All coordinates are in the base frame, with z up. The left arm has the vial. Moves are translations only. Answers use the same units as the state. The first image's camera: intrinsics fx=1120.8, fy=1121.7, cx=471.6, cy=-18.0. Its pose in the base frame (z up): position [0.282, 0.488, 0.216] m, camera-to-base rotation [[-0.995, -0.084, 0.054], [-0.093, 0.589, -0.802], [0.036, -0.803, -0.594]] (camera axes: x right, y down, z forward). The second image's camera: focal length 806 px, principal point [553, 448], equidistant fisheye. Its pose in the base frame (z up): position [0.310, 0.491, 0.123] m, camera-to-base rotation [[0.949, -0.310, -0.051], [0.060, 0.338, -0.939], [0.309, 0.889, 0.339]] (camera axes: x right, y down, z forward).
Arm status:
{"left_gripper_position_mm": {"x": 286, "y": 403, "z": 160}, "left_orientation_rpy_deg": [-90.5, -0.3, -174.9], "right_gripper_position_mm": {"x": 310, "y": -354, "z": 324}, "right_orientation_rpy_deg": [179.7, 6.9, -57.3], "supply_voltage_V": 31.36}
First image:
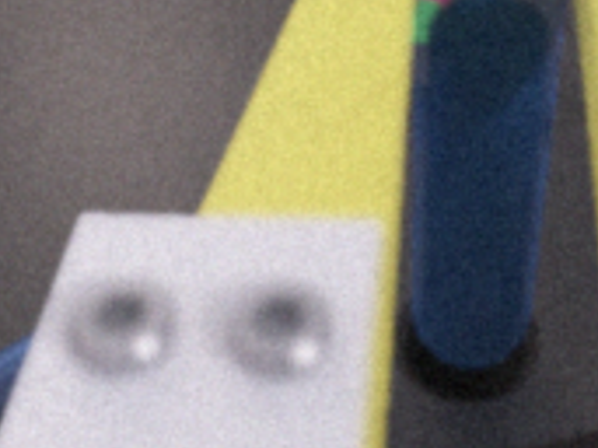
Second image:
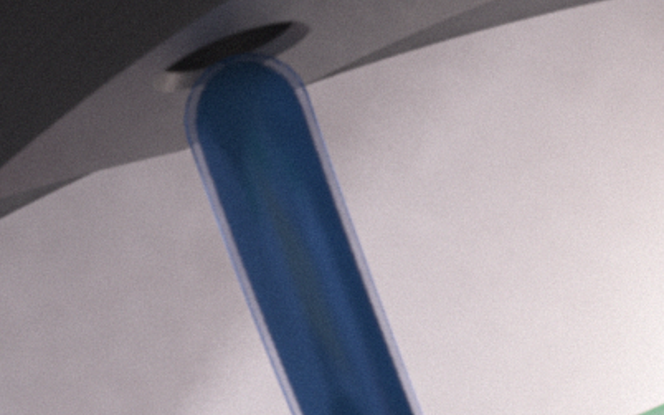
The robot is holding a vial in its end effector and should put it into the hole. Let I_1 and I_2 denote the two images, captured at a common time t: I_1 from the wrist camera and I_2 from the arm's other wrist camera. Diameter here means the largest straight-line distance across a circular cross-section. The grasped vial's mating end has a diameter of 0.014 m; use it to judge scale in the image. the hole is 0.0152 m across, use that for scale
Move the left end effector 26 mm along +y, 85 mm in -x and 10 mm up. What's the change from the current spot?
{"x": -85, "y": 26, "z": 10}
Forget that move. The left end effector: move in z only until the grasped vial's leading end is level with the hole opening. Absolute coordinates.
{"x": 286, "y": 403, "z": 160}
